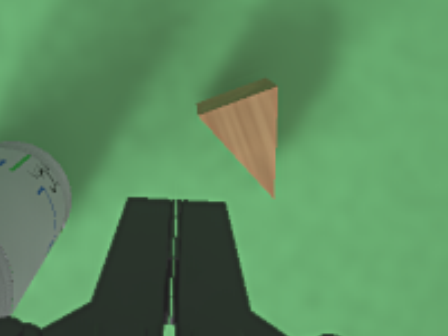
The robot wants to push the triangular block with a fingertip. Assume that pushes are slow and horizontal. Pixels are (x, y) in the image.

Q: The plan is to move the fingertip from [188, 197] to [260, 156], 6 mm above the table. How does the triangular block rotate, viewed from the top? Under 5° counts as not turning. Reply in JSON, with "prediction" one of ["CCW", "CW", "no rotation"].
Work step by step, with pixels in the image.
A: In the image, it goes mostly right.
The center of mass is at [245, 126]. Projected to the push's height, it's at [242, 121].
The push's line passes below the center of mass.
Pushing right, below the center of mass, turns it counterclockwise.
Answer: {"prediction": "CCW"}
